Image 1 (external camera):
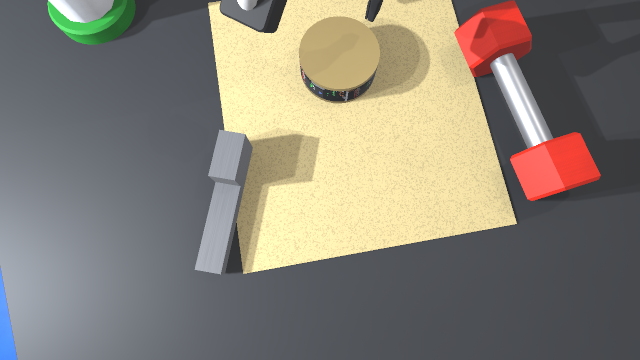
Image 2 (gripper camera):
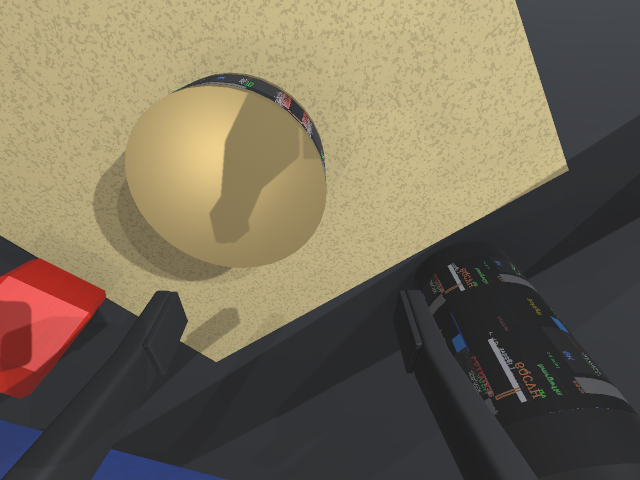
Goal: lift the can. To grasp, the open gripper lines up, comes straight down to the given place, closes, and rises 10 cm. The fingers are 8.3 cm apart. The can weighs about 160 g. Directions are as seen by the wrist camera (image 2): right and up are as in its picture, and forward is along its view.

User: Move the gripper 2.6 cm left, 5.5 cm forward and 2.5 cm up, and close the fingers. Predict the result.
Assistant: A finger catches its edge, and pushes it aside.

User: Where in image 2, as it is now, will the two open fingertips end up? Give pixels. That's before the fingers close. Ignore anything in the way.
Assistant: (181, 241) and (326, 241)

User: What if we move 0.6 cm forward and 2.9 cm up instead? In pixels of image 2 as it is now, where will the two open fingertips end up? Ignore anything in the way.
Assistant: (191, 233) and (392, 233)

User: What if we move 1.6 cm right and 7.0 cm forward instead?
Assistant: (259, 281) and (392, 281)
